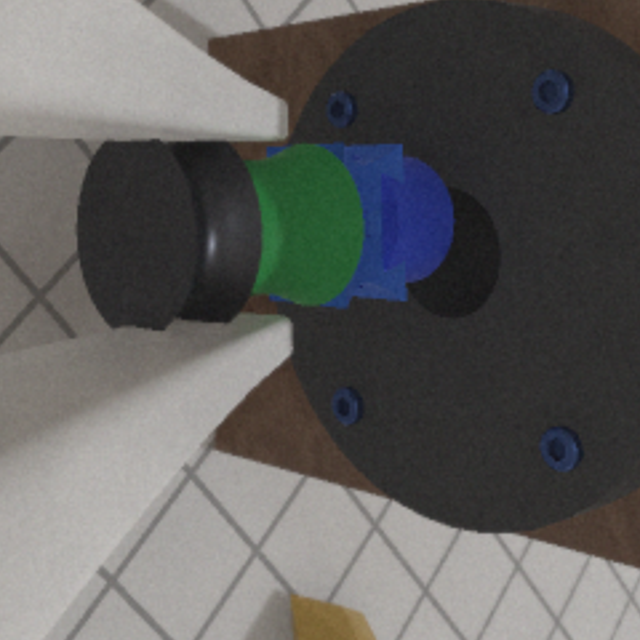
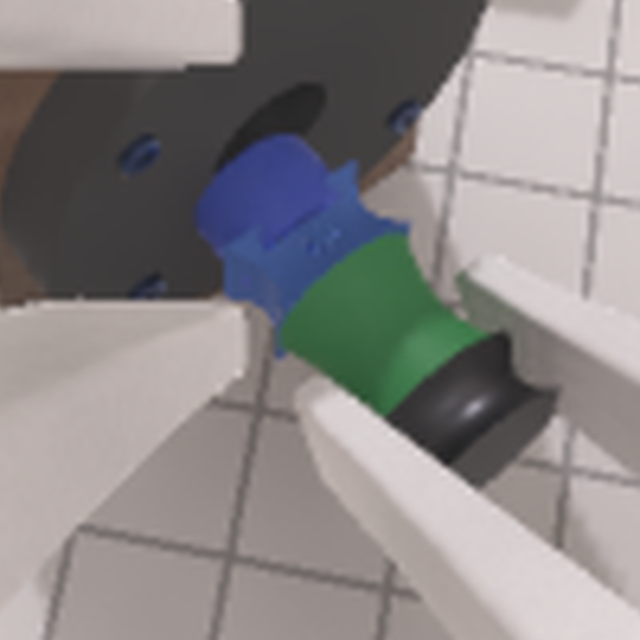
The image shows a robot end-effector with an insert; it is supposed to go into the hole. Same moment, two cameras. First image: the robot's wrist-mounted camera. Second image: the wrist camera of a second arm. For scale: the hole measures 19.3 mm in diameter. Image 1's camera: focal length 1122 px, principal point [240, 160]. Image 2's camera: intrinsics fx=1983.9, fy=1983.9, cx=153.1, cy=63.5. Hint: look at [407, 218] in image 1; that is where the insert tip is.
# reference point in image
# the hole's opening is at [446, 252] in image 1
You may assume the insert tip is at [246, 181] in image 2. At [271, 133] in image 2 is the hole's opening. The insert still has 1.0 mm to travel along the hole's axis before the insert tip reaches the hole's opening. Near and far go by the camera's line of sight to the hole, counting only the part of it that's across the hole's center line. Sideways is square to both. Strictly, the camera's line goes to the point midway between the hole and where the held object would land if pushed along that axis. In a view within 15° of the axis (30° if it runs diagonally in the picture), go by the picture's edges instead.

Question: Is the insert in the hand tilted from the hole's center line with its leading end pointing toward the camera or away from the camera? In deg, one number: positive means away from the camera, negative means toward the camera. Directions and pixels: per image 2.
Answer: 0

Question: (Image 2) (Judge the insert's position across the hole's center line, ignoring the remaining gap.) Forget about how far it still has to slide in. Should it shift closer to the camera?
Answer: Yes

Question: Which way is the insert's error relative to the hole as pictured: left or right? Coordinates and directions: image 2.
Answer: Left

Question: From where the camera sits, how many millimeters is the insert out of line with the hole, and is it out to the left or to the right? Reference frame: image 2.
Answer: 6.9 mm, to the left

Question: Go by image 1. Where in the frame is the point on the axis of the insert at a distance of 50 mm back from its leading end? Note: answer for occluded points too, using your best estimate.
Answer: [132, 233]

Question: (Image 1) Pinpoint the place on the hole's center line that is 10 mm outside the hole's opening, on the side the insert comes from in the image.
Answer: [400, 256]

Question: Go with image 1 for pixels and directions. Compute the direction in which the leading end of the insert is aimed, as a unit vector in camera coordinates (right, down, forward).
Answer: [0.77, 0.00, 0.64]

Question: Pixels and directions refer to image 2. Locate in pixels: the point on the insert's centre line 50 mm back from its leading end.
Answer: [488, 458]

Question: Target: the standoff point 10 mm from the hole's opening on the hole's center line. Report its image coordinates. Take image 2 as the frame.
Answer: [317, 185]

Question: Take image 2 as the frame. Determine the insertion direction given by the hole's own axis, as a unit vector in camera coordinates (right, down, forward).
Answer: [-0.59, -0.68, 0.43]

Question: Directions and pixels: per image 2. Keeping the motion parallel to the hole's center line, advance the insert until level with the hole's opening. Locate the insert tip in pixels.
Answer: [242, 176]

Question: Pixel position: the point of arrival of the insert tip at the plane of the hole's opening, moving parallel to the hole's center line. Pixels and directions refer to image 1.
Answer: [411, 218]
